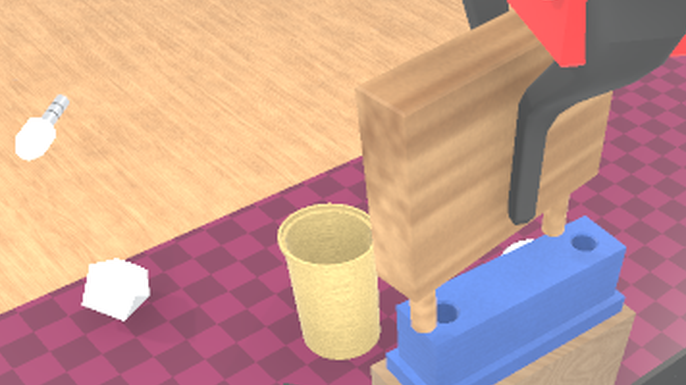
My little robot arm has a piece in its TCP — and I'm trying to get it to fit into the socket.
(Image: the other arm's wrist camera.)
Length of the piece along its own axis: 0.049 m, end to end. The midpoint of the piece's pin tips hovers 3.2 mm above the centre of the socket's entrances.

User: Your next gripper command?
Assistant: Swing the piece's rear end 2 degrees away from the viewer, pivoting on its leading end. Turn it 9 degrees clockwise, as seen from its rear end. Move the piece 5.3 mm to the right and 4.9 mm away from the viewer. Then push it straight in.
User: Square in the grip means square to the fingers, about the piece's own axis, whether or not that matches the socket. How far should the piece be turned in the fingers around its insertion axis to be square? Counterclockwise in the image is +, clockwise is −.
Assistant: -28°
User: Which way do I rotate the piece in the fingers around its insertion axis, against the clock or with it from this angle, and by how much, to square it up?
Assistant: With the clock, 28°
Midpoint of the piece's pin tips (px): x=492, y=275
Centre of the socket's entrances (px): x=518, y=274
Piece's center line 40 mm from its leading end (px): x=502, y=92
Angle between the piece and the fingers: 3 degrees
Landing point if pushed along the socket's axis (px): x=491, y=287
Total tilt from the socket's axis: 3 degrees
